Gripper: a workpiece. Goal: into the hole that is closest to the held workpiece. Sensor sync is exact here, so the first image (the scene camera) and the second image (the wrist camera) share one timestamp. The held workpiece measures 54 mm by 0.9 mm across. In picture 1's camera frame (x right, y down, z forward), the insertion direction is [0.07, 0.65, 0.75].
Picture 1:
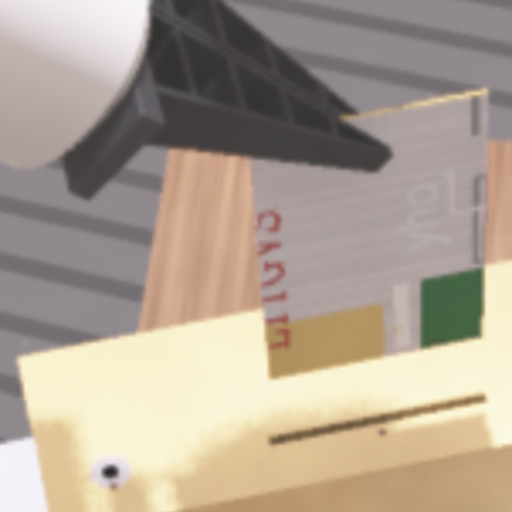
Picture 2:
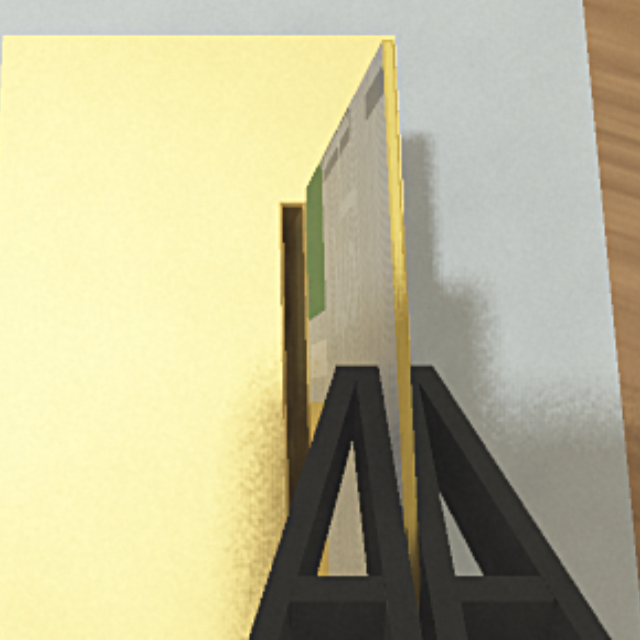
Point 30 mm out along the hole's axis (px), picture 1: [375, 343]
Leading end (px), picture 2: [314, 420]
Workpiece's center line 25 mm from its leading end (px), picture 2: [331, 423]
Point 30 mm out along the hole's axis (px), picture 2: [313, 420]
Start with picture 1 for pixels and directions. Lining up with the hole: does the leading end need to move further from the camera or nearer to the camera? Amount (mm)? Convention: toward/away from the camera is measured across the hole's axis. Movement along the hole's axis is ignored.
0.5 mm further
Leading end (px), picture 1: [376, 358]
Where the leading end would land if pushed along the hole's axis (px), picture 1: [378, 419]
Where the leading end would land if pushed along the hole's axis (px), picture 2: [301, 418]
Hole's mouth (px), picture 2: [297, 418]
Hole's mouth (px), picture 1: [377, 418]
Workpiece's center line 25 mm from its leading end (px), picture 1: [374, 292]
